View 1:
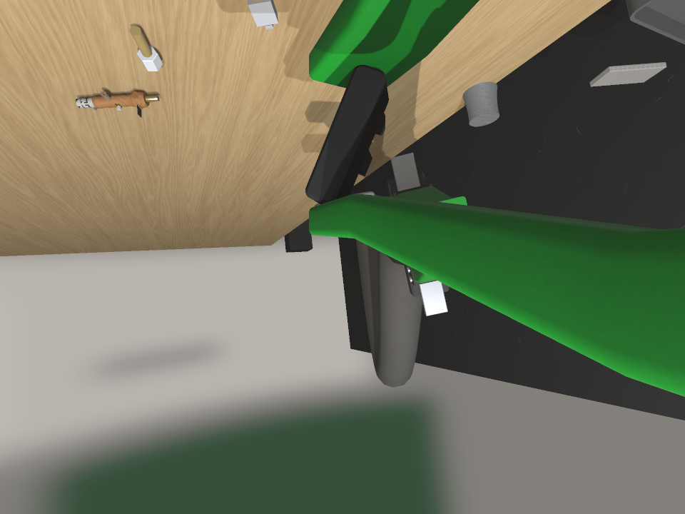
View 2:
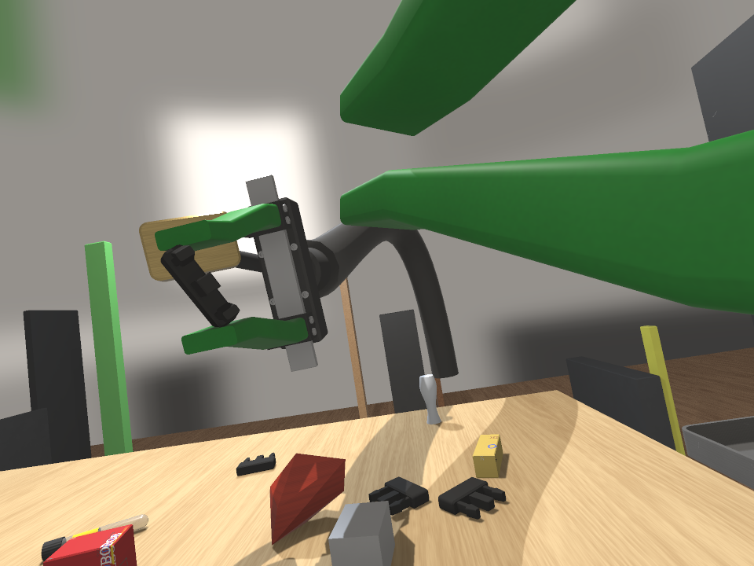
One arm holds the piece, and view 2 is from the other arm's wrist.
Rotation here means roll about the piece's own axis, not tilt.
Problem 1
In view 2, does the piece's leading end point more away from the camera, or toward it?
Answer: Toward
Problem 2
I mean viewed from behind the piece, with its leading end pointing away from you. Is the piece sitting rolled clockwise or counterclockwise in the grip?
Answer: Clockwise
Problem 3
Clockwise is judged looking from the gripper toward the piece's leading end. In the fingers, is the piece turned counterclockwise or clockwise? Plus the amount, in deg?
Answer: Clockwise, 23°
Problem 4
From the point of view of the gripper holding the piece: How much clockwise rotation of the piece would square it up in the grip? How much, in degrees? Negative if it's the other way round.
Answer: -23
